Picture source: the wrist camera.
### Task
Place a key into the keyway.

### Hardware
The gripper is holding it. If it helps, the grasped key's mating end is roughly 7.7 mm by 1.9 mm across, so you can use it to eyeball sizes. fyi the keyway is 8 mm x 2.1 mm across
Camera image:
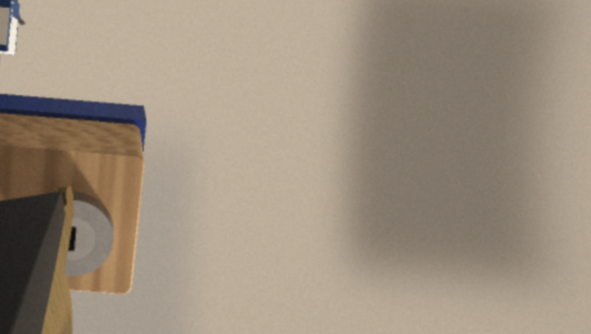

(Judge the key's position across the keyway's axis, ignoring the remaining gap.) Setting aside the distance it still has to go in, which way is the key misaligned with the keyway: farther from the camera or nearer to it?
Nearer
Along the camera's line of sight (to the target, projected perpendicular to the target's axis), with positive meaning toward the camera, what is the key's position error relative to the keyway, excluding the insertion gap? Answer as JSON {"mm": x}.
{"mm": 29}
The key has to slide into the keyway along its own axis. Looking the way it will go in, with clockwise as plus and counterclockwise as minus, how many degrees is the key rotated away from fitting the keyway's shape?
-14°
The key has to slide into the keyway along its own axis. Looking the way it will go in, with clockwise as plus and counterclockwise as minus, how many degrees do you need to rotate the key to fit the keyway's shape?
+14°
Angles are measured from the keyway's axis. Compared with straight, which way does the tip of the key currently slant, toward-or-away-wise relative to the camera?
Toward the camera
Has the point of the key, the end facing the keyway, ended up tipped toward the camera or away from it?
Toward the camera
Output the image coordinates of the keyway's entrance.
(72, 238)
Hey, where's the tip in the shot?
(67, 190)
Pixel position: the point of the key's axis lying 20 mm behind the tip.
(55, 255)
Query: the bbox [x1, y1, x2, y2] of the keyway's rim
[67, 226, 76, 251]
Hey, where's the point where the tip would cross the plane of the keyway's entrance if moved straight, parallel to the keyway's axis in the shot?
(77, 143)
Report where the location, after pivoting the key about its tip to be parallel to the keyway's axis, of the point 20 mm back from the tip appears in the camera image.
(59, 234)
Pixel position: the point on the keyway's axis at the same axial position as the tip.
(61, 306)
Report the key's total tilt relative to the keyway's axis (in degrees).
14
